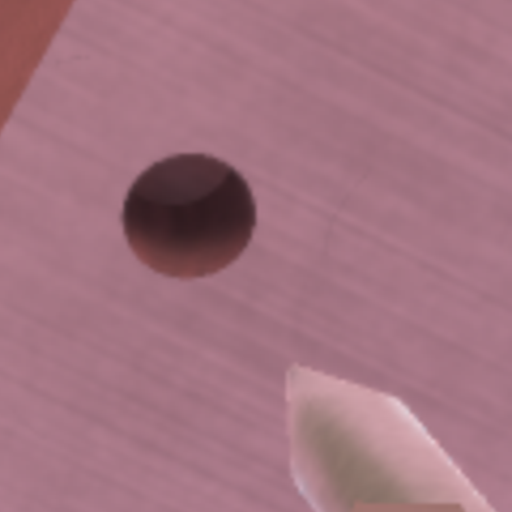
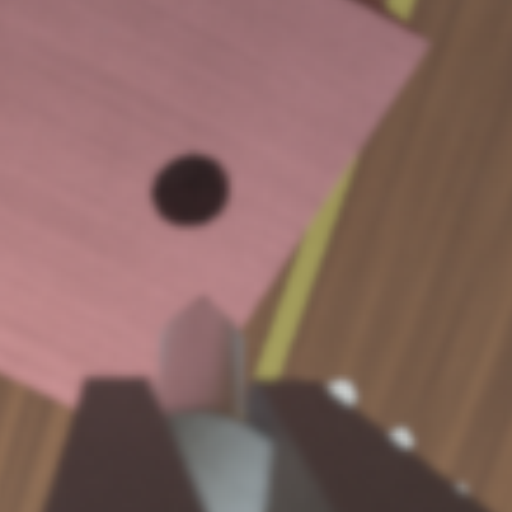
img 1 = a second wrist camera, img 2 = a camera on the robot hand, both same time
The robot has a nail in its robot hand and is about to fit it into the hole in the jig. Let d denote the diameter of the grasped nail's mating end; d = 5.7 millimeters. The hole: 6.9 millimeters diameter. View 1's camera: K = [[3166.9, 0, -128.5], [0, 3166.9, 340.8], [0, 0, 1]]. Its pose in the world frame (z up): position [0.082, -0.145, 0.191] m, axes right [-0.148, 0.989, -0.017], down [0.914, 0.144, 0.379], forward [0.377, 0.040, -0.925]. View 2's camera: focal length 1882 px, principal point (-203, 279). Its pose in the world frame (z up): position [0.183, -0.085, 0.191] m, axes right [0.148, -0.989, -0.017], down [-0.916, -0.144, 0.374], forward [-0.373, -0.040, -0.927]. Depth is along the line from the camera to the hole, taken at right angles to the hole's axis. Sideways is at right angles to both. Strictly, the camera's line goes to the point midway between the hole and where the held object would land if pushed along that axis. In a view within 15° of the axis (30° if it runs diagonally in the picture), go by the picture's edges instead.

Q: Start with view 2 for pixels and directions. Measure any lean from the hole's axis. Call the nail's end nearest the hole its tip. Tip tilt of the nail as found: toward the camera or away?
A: As found, the tip is tilted 6° away from the camera.

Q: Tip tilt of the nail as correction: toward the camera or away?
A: As correction, the tip should be tilted 6° toward the camera.

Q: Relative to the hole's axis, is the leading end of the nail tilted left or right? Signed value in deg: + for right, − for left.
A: 10

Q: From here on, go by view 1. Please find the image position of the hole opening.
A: (188, 216)

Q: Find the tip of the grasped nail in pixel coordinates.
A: (294, 374)

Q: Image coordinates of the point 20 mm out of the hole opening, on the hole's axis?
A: (222, 367)

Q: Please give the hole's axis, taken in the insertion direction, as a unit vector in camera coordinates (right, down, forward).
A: [0.02, -0.38, 0.93]

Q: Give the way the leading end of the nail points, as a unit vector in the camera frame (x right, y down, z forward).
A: [-0.18, -0.38, 0.91]

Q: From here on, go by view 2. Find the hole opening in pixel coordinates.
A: (190, 191)

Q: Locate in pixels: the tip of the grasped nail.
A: (203, 299)

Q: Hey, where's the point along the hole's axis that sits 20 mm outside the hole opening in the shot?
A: (237, 278)

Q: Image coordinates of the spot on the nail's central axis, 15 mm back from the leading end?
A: (198, 382)

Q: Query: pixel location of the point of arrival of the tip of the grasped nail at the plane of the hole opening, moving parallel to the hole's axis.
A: (155, 199)

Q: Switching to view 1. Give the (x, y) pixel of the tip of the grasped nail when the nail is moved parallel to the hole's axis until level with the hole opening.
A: (247, 203)
